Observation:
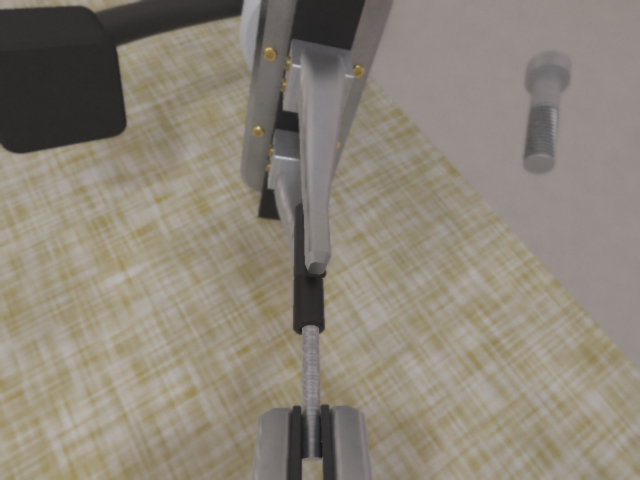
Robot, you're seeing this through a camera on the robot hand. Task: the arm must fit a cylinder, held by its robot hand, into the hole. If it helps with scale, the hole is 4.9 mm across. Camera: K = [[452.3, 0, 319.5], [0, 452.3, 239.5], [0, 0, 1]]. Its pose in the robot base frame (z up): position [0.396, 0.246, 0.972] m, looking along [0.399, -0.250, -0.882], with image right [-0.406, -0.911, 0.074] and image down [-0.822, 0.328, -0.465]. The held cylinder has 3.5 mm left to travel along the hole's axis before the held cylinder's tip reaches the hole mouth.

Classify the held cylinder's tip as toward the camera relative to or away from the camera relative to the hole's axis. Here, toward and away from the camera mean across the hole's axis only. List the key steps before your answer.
Leading end at (310, 329), hole at (309, 329)
Gap along the axis ≈ 3.5 mm
Pushed straight in, it lands at (310, 315)
Its miss has a component of 14.3 px toward the camera
Scale that way ≈ 1.82 px/mm
Offset = 14.3 / 1.82 = 7.9 mm
Answer: Toward

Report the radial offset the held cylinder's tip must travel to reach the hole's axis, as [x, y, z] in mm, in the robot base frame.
[-1.2, 0.4, -7.8]

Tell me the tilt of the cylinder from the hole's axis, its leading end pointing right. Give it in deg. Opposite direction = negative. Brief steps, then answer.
Leading end at (310, 329)
20 mm back along its center line: (311, 417)
If it were straight, that would be at (311, 417)
The difference has a component of 0.0 px right
At about 4.8 px/mm, that's 0.0 / 4.8 = 0.0 mm
Its tail end leans asin(0.0 / 20) = 0° that way
Answer: 0

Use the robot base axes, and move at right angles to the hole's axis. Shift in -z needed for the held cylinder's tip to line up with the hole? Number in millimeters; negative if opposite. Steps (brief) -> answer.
Move right ≈ -0.3 mm, along [-0.39, -0.92, 0.06]
Move away from the camera ≈ 7.9 mm, along [-0.16, 0.01, -0.99]
z: -0.3 × 0.06 + 7.9 × -0.99 = -7.8 mm
Answer: 7.8

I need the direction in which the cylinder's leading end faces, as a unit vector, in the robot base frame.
[0.91, -0.39, -0.15]

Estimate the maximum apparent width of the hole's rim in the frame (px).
19 px

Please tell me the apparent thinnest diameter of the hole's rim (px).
8 px

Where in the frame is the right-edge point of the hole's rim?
(318, 329)

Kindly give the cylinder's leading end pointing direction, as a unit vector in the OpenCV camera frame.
[-0.02, -0.80, 0.60]

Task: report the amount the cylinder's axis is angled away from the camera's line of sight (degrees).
65°

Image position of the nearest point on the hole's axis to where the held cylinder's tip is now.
(309, 343)

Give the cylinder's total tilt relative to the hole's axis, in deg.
0°
